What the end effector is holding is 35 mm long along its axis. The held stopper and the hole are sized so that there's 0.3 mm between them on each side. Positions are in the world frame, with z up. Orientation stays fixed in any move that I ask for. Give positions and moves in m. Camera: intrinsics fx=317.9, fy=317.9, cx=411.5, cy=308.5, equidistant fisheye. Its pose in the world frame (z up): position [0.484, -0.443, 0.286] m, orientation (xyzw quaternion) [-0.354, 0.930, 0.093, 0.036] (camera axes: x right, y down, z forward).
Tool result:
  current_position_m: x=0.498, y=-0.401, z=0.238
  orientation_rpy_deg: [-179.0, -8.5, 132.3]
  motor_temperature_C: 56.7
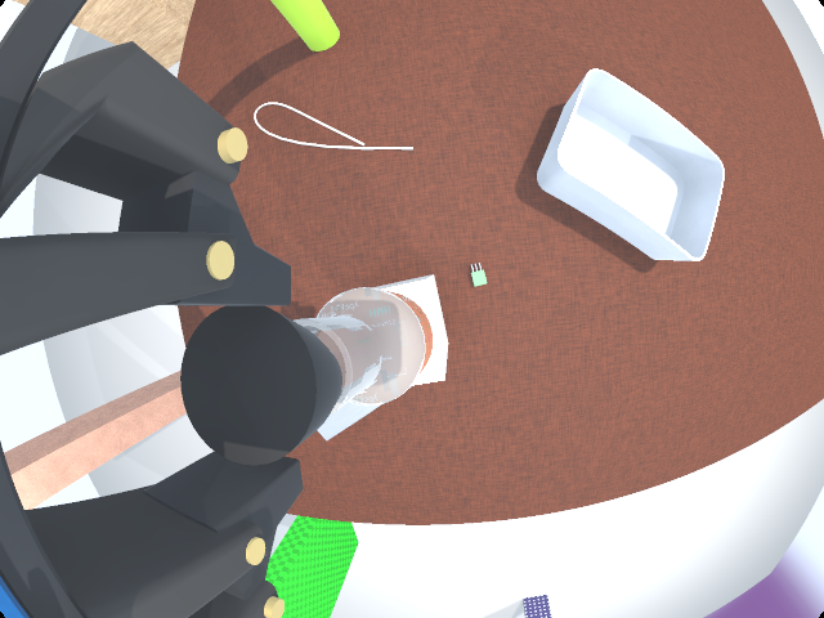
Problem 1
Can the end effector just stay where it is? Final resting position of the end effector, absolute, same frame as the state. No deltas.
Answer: x=0.498, y=-0.401, z=0.238

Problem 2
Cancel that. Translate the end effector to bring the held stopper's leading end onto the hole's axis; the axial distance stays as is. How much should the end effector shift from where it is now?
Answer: x=0.005, y=0.004, z=0.000
